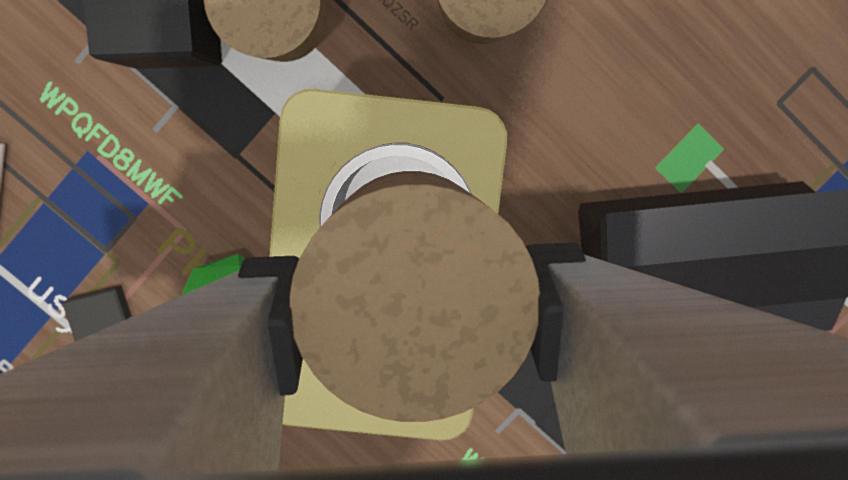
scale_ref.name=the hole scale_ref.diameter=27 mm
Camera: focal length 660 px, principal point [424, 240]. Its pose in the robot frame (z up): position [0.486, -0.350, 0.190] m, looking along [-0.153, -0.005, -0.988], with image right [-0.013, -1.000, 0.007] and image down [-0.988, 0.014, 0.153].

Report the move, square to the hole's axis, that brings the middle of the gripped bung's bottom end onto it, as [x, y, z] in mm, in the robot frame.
[-0.1, 3.1, 0.0]
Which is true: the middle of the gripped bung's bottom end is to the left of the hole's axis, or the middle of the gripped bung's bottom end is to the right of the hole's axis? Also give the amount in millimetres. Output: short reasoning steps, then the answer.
Leading end at [411, 254], hole at [398, 223]
Gap along the axis ≈ 36.6 mm
Pushed straight in, it lands at [413, 222]
Its miss has a component of 15.2 px to the right
Scale that way ≈ 4.97 px/mm
Offset = 15.2 / 4.97 = 3.1 mm
=> right, 3.1 mm
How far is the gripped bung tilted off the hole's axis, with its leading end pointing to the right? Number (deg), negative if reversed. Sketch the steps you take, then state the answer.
Leading end at [411, 254]
20 mm back along its center line: [414, 297]
If it were straight, that would be at [409, 284]
The difference has a component of 5.8 px to the right
At about 8.56 px/mm, that's 5.8 / 8.56 = 0.7 mm
Its back end leans asin(0.7 / 20) = 2° that way, so its leading end points to the left
=> -2
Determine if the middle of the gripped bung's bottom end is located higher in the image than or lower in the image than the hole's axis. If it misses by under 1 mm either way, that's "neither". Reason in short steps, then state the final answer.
Leading end at [411, 254], hole at [398, 223]
Gap along the axis ≈ 36.6 mm
Pushed straight in, it lands at [413, 222]
Its miss has a component of 0.6 px toward the top of the picture
Scale that way ≈ 4.93 px/mm
Offset = 0.6 / 4.93 = 0.1 mm
=> neither
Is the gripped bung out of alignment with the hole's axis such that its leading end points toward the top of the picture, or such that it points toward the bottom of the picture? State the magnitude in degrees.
up, 5°
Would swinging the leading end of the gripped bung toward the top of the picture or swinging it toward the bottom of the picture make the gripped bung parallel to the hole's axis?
down
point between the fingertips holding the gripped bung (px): [413, 283]
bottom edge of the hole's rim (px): [398, 288]
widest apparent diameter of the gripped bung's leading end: 168 px
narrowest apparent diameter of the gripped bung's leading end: 161 px
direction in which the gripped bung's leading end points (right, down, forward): [-0.04, -0.23, 0.97]
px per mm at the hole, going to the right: 5.0
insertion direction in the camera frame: [-0.01, -0.15, 0.99]
